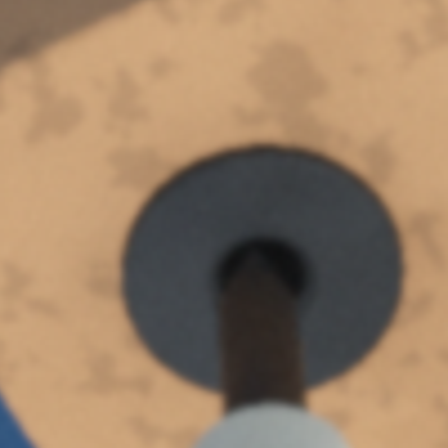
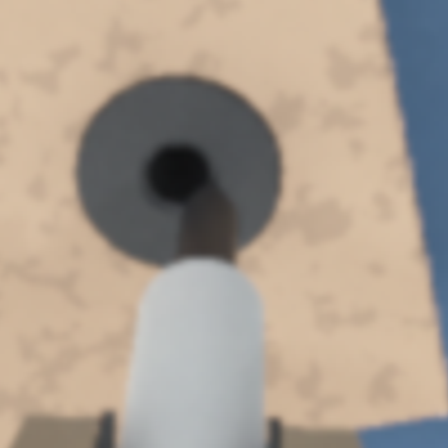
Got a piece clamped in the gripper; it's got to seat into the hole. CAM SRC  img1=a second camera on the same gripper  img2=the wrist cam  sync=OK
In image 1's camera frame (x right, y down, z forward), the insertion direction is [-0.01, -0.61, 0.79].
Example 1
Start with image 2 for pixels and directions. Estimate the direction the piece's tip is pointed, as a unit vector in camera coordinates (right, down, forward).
[0.00, -0.36, 0.93]
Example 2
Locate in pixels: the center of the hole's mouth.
[178, 178]
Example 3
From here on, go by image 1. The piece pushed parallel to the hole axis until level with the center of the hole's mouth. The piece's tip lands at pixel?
[251, 244]
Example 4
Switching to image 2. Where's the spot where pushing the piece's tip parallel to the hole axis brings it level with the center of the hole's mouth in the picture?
[212, 178]
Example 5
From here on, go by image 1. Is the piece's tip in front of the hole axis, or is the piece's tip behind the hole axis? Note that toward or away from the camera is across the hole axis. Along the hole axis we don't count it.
In front
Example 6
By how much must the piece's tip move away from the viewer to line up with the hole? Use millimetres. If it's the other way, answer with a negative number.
3
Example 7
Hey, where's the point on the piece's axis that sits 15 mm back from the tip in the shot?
[261, 364]
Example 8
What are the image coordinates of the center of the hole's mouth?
[262, 283]
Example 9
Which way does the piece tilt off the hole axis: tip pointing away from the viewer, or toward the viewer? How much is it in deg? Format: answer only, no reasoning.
0 deg
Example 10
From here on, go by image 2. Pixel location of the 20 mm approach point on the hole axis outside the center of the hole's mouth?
[168, 266]
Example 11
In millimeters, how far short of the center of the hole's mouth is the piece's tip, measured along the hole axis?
1 mm
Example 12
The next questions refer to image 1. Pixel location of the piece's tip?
[252, 252]
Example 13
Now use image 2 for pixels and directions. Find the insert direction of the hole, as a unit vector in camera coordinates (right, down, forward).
[0.00, -0.36, 0.93]
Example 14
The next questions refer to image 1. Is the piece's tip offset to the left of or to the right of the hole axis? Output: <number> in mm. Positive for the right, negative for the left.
-1
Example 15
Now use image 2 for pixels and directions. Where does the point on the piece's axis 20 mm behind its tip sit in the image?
[205, 273]
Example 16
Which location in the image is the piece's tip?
[212, 183]
